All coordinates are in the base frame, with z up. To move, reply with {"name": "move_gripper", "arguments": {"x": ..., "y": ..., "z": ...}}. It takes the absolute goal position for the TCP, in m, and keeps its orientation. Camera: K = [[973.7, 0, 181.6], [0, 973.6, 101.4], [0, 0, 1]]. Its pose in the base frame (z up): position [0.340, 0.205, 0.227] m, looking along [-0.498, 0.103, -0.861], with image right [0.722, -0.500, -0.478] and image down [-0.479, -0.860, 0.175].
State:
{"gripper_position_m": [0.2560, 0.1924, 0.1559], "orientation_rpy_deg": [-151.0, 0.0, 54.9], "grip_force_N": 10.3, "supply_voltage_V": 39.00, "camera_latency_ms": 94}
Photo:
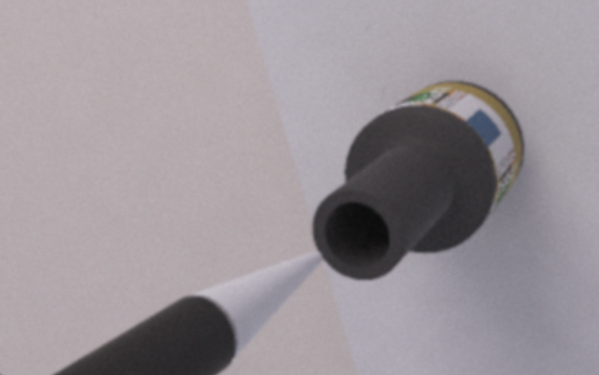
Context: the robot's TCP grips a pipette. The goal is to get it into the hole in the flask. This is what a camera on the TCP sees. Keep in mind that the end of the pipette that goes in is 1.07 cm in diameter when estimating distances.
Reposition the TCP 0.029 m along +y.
{"name": "move_gripper", "arguments": {"x": 0.2560, "y": 0.2214, "z": 0.1559}}
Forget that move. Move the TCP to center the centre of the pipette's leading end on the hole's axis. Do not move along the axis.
{"name": "move_gripper", "arguments": {"x": 0.2595, "y": 0.1916, "z": 0.1559}}
